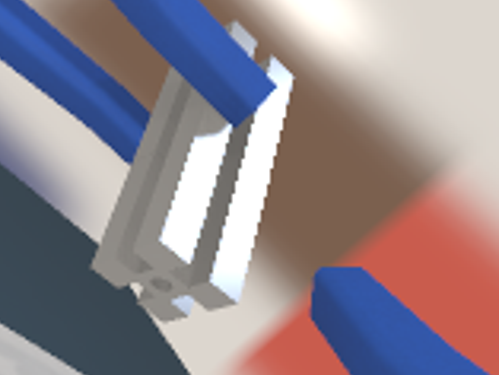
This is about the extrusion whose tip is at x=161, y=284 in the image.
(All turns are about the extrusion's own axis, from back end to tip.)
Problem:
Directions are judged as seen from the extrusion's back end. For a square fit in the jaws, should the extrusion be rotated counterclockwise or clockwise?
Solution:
Clockwise

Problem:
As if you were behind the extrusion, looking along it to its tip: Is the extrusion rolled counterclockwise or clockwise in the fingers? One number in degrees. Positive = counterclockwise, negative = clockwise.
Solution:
14

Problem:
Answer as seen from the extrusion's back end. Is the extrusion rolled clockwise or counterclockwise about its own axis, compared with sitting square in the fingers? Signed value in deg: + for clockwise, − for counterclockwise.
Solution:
-14
